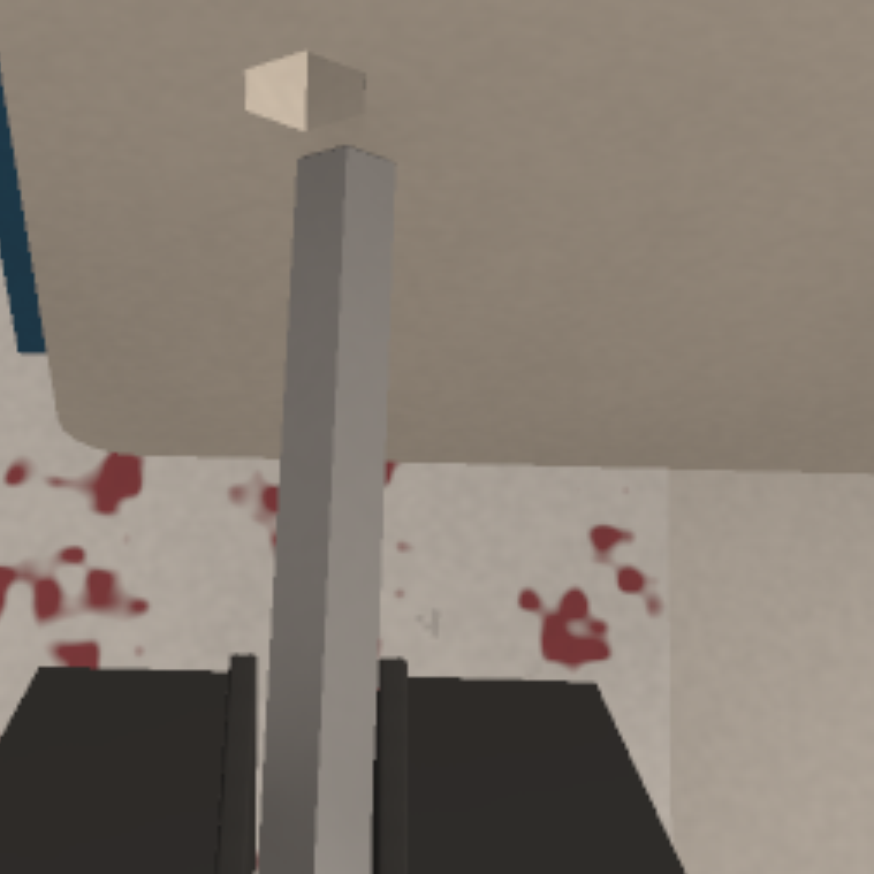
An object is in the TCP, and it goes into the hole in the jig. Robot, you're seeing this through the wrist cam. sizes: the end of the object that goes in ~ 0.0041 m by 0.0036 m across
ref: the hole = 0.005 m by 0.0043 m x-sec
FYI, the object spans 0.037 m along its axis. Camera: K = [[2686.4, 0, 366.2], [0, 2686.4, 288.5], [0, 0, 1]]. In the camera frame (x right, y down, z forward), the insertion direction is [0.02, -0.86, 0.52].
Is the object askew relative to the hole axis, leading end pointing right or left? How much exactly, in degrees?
1° right
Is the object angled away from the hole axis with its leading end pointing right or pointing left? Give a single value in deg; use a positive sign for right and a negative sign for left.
1
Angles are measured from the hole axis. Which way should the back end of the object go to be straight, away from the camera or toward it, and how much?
Toward the camera, 2 degrees.
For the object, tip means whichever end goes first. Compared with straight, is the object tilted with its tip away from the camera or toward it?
It's tilted with its tip toward the camera.
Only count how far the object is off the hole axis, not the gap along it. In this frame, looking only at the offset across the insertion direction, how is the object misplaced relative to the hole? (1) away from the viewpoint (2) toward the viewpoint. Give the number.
1
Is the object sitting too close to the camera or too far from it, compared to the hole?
Too far
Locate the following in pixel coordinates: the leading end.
(346, 170)
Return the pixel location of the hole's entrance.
(305, 92)
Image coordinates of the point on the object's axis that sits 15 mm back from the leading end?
(328, 548)
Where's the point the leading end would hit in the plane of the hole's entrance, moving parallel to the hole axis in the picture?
(347, 129)
